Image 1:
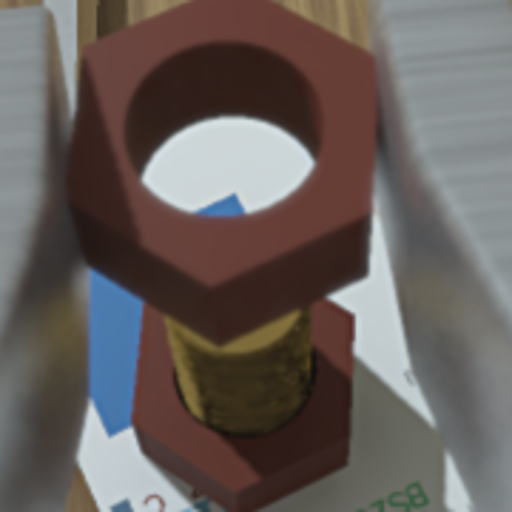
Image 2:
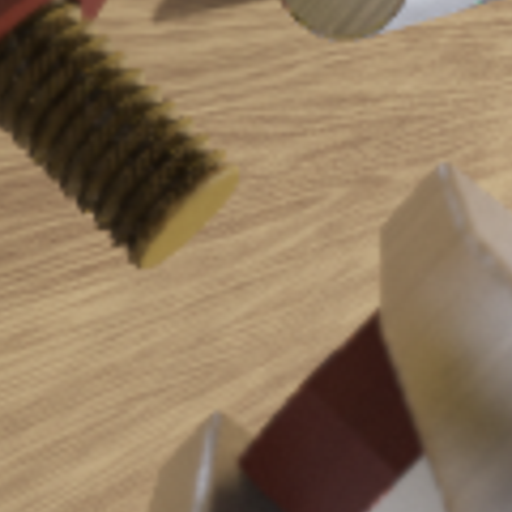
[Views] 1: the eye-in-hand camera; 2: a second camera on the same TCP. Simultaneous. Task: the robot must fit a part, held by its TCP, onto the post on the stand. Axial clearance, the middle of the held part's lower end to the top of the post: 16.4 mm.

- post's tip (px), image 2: [191, 220]
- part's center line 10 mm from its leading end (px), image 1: [223, 127]
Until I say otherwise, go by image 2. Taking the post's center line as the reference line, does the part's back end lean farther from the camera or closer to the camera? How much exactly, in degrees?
2 deg farther
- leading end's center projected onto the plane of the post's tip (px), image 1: [239, 284]
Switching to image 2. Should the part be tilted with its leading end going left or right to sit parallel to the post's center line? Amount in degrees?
1 deg right
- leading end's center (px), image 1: [230, 198]
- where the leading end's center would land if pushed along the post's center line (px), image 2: [188, 223]
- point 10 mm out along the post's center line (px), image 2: [277, 307]
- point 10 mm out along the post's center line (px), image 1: [230, 235]
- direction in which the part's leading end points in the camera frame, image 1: [0.05, 0.49, 0.87]
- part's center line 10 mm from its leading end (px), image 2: [420, 455]
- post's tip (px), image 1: [235, 286]
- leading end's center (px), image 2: [330, 366]
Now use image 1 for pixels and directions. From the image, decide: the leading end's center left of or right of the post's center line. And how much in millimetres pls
0.3 mm right
